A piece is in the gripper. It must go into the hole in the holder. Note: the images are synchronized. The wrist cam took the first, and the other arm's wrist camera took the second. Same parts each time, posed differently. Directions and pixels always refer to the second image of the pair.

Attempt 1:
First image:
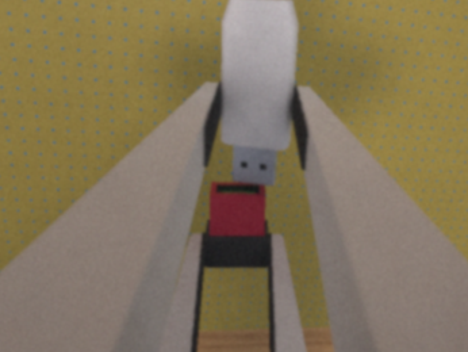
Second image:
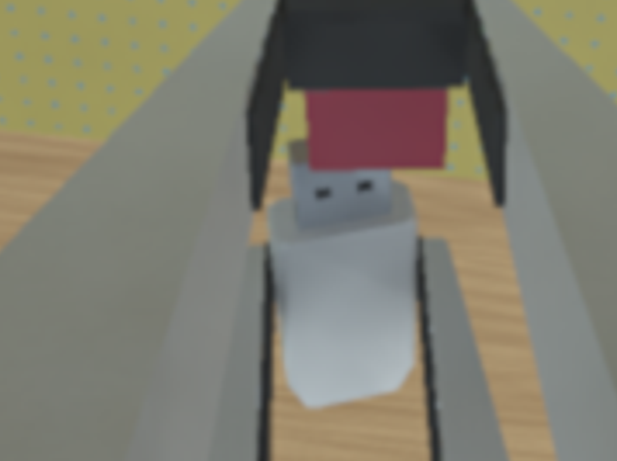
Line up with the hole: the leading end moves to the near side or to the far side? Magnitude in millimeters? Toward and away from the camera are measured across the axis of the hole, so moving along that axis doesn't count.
near side, 2.1 mm
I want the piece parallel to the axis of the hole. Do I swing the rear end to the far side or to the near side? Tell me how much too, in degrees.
0°
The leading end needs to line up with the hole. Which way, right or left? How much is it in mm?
right, 4.6 mm
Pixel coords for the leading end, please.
(338, 144)
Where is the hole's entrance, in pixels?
(377, 145)
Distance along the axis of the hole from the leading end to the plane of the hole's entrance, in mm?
1.7 mm

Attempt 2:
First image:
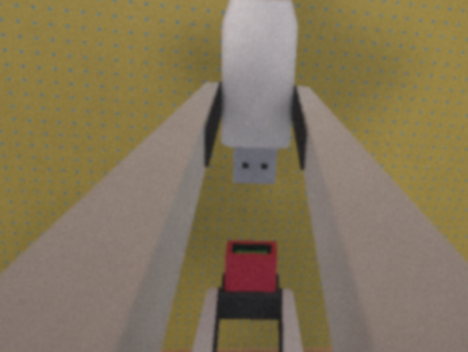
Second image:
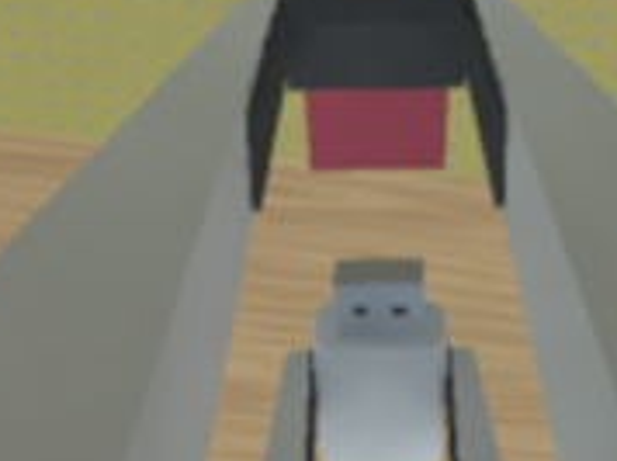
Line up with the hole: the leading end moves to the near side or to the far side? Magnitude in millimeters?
0.0 mm
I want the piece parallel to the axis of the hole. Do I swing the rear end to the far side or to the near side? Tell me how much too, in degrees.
0°
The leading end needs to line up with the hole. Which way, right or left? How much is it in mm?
0.0 mm
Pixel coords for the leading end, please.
(379, 270)
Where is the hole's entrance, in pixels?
(377, 145)
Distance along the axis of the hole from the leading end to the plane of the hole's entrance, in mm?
23.6 mm
